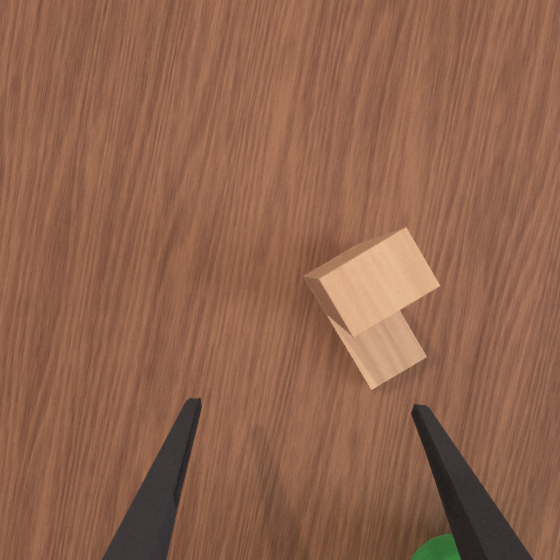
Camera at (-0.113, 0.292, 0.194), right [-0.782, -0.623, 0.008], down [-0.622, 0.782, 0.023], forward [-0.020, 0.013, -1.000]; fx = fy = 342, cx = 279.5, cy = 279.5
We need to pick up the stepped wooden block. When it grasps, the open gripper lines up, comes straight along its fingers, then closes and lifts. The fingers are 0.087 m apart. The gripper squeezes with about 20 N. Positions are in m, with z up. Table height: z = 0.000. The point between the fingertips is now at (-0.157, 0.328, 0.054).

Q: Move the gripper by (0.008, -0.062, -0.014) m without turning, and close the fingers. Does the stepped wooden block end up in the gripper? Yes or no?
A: Yes

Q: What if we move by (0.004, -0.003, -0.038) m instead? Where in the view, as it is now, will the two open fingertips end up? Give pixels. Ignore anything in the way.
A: (214, 364) and (380, 369)

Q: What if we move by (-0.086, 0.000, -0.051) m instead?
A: (341, 462) and (495, 466)

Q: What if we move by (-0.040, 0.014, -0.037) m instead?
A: (260, 443) and (427, 447)

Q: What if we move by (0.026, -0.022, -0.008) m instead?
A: (190, 318) and (391, 324)
